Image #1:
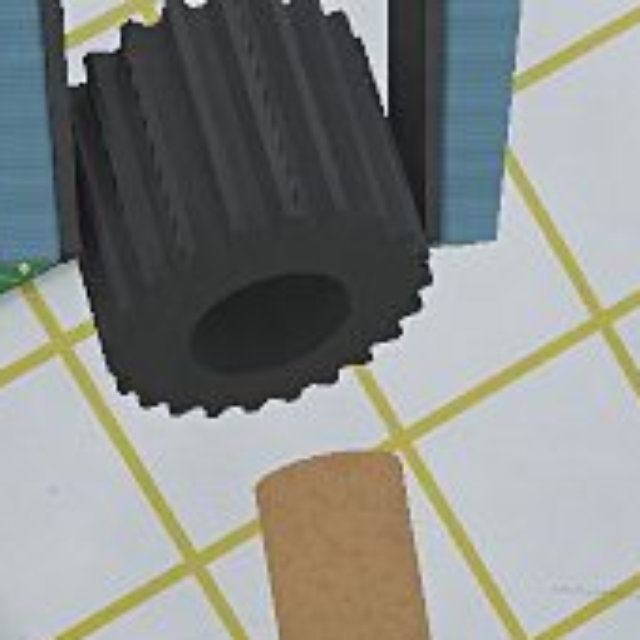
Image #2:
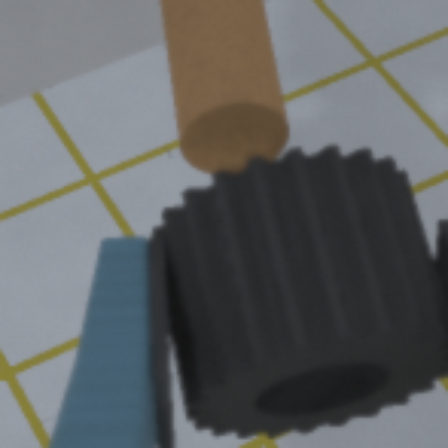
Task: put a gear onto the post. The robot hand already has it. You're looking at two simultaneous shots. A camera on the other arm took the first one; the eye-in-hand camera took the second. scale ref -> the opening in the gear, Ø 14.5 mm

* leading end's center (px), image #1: (269, 326)
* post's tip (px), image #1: (327, 477)
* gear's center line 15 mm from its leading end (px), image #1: (224, 173)
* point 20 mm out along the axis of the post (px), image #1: (289, 253)
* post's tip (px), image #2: (234, 140)
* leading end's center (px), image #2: (279, 218)
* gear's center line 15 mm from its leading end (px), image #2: (310, 341)
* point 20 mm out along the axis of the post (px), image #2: (258, 281)
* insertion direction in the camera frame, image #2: [-0.09, -0.86, 0.51]
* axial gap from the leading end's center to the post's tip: 13 mm
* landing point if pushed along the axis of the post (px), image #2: (262, 128)
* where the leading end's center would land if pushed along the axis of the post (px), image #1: (294, 475)
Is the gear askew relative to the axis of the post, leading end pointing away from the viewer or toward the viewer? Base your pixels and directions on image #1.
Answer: toward
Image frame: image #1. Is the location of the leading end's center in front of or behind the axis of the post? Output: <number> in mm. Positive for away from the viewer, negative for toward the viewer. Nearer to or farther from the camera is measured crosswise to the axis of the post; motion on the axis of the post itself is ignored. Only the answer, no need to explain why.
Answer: -2
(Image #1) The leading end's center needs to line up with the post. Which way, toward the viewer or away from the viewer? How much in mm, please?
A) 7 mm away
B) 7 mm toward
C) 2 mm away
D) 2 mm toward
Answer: C
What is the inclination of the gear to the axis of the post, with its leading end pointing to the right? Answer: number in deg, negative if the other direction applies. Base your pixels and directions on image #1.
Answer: 7
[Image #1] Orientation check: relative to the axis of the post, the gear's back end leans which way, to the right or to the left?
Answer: left
